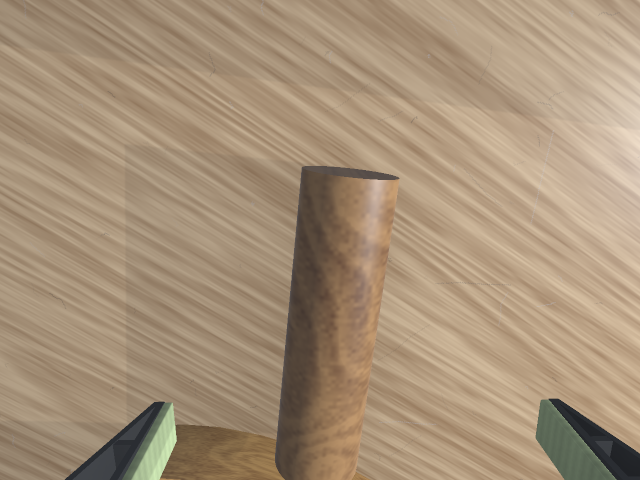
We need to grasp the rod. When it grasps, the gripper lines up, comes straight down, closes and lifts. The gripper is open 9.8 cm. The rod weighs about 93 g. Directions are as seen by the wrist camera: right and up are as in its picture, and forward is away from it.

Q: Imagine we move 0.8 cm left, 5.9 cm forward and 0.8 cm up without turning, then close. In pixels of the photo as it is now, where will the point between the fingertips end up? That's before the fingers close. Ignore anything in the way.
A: [323, 340]

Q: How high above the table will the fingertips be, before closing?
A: 3.1 cm

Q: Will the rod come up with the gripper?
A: No
